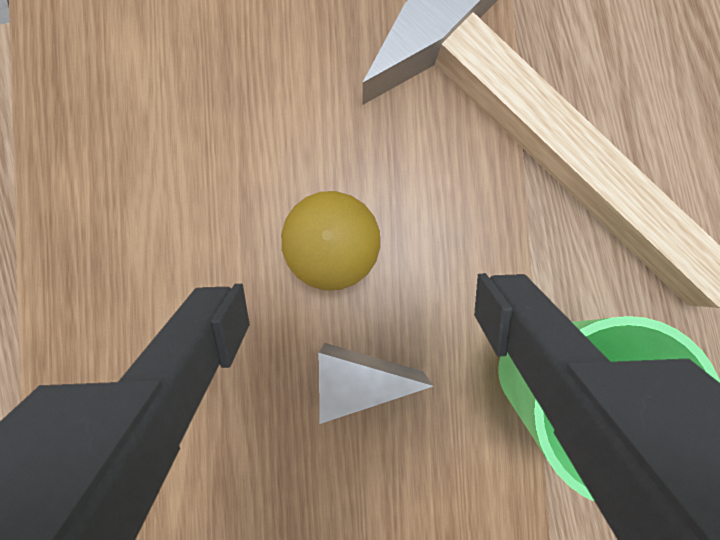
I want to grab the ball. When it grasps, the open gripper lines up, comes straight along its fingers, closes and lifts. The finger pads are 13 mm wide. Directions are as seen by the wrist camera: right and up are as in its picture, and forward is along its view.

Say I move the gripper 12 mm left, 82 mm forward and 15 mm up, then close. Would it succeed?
No.

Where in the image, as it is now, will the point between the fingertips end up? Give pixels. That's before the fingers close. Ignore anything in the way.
(335, 254)
